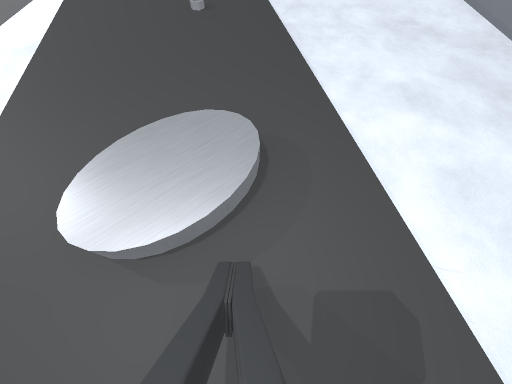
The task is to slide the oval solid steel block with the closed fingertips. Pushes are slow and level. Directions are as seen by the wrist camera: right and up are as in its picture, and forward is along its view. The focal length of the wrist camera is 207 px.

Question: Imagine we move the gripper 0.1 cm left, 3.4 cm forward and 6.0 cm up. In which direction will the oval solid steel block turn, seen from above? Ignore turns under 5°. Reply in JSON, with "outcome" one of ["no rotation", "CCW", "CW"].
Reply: {"outcome": "CCW"}
